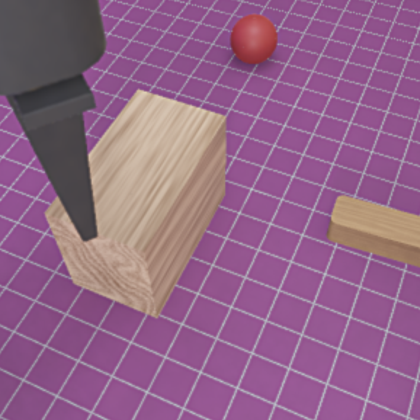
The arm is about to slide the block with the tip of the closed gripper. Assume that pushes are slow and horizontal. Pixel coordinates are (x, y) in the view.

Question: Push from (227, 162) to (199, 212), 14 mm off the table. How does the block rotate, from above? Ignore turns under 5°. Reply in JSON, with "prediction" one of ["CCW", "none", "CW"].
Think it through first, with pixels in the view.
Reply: In the view, it goes mostly down.
The center of mass is at (147, 202). Projected to the push's height, it's at (151, 225).
The push's line passes right of the center of mass.
Pushing down, right of the center of mass, turns it clockwise.
Answer: {"prediction": "CW"}
